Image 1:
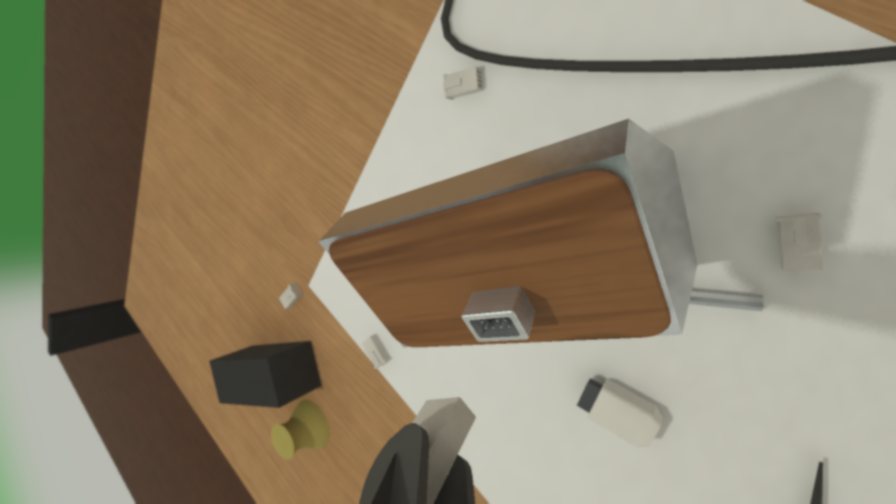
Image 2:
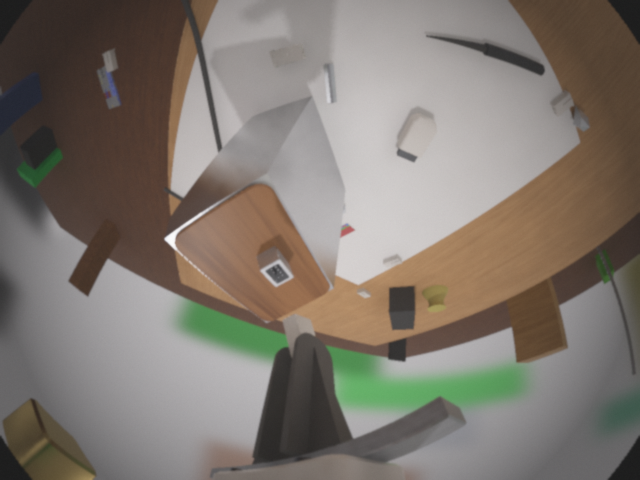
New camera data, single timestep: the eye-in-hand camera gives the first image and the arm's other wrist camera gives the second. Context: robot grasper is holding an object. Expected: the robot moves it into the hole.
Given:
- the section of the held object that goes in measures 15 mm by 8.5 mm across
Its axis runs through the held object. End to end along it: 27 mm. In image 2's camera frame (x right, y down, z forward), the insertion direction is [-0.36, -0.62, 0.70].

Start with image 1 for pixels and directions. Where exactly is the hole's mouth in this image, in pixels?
(494, 328)

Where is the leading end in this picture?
(450, 408)

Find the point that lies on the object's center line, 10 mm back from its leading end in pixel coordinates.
(433, 438)

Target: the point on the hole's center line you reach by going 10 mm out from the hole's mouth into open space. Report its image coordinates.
(485, 352)

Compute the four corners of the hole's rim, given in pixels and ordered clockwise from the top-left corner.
(468, 320), (509, 316), (521, 336), (479, 338)

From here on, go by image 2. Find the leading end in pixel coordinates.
(296, 319)

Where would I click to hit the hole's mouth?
(277, 274)

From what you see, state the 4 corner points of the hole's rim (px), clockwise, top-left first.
(264, 270), (278, 263), (290, 277), (277, 284)

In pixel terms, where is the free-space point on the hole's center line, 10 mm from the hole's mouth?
(282, 287)

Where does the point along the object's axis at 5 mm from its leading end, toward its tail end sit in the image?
(299, 328)

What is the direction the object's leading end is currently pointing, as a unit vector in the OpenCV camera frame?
[-0.28, -0.71, 0.64]

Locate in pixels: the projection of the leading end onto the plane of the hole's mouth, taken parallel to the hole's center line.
(281, 278)

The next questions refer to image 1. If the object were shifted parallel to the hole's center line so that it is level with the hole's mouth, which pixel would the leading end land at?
(481, 329)

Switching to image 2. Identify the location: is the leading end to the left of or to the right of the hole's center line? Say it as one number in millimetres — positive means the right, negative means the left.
1.4

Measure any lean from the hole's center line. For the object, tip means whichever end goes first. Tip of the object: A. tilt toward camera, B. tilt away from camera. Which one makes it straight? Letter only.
B

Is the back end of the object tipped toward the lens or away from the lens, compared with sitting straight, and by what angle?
Away from the lens, 6°

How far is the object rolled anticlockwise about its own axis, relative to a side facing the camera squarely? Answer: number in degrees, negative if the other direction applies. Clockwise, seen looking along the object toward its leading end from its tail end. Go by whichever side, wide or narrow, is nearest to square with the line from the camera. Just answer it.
30

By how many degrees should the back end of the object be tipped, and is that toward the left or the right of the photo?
6°, toward the right.

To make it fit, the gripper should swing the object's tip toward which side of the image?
Left

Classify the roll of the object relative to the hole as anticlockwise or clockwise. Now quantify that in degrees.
anticlockwise, 13°

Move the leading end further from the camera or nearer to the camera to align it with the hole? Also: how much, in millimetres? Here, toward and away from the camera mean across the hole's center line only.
nearer, 4.9 mm

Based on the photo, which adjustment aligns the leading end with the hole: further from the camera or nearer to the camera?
nearer

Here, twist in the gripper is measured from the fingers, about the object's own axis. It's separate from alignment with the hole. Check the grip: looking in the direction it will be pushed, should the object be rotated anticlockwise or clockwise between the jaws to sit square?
It should be rotated anticlockwise between the jaws.

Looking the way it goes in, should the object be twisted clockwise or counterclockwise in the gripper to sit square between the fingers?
It should be twisted counterclockwise in the gripper.

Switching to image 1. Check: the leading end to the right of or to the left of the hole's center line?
left

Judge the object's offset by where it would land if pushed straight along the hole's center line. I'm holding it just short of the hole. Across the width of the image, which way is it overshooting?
To the left.
